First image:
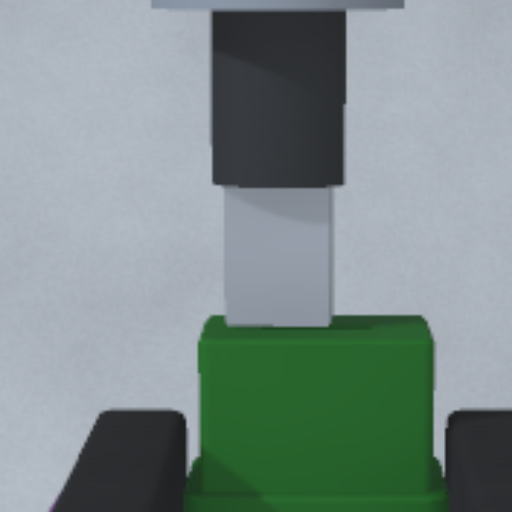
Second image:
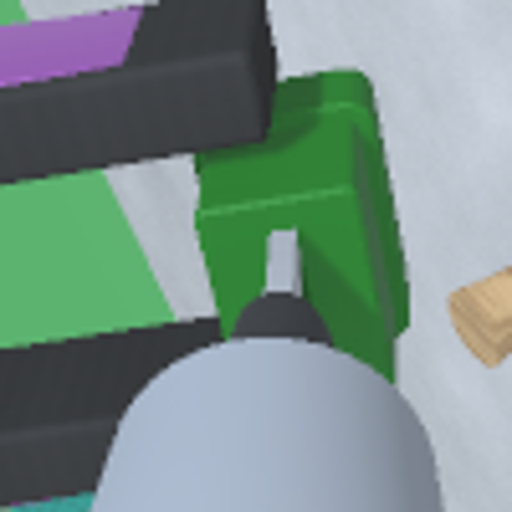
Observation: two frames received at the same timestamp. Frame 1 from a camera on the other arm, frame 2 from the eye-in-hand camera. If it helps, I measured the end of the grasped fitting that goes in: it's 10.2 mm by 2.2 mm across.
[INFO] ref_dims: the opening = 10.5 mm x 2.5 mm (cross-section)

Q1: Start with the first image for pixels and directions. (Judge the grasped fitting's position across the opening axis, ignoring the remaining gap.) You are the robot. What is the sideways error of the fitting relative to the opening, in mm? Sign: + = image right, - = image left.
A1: -3.6 mm
